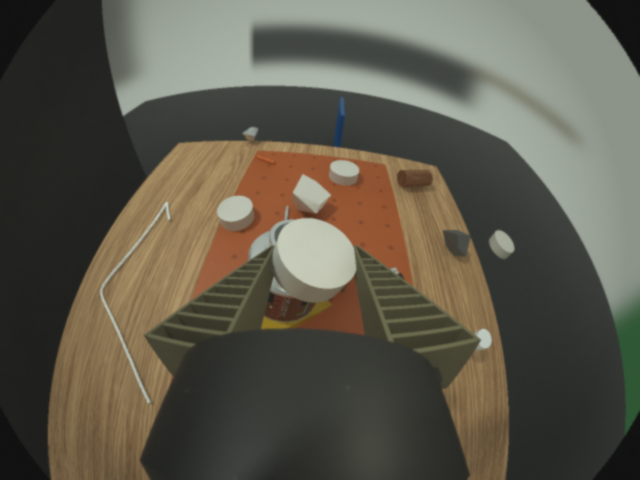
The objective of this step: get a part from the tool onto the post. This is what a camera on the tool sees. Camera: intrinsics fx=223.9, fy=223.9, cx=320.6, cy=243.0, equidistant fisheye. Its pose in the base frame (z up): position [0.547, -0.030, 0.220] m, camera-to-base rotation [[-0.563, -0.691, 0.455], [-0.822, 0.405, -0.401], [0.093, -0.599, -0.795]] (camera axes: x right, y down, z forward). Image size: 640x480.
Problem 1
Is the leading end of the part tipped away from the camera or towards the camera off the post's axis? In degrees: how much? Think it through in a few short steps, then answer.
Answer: Leading end at [308, 267]
10 mm back along its center line: [314, 258]
If it were straight, that would be at [312, 257]
The difference has a component of 0.7 px towards the camera
At about 1.24 px/mm, that's 0.7 / 1.24 = 0.6 mm
Its back end leans asin(0.6 / 10) = 3° that way, so its leading end points away from the camera
Final answer: 3 degrees away
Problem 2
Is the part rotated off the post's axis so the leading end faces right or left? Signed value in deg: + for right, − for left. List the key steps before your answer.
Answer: Leading end at [308, 267]
10 mm back along its center line: [314, 258]
If it were straight, that would be at [312, 257]
The difference has a component of 1.9 px right
At about 1.68 px/mm, that's 1.9 / 1.68 = 1.1 mm
Its back end leans asin(1.1 / 10) = 6° that way, so its leading end points left
Final answer: -6
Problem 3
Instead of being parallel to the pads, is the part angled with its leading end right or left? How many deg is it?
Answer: 21 degrees left
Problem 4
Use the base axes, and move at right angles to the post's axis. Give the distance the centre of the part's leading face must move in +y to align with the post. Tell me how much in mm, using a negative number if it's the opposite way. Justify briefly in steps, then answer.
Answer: Move right ≈ -13.8 mm, along [-0.72, -0.68, -0.16]
Move away from the camera ≈ 32.0 mm, along [0.70, -0.70, -0.16]
y: -13.8 × -0.68 + 32.0 × -0.7 = -13.0 mm
Final answer: -13.0
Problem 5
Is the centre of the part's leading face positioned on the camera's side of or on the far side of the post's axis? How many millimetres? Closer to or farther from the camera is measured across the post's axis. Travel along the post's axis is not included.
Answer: 32.0 mm to the camera's side
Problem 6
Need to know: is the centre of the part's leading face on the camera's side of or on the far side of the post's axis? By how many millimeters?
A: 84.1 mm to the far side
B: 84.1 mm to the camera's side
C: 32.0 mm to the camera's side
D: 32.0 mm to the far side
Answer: C
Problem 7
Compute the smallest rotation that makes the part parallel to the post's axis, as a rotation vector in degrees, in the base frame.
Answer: [-2, 7, 2]
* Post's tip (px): [297, 237]
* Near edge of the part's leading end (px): [299, 299]
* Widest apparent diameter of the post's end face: 54 px
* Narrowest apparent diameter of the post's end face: 37 px
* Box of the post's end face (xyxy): [270, 219, 323, 258]
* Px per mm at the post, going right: 1.3
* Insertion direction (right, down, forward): [-0.27, 0.67, 0.69]
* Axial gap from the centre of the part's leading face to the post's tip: 9.7 mm
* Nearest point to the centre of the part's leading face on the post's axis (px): [299, 228]
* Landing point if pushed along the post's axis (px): [305, 275]
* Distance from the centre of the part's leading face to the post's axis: 34.9 mm
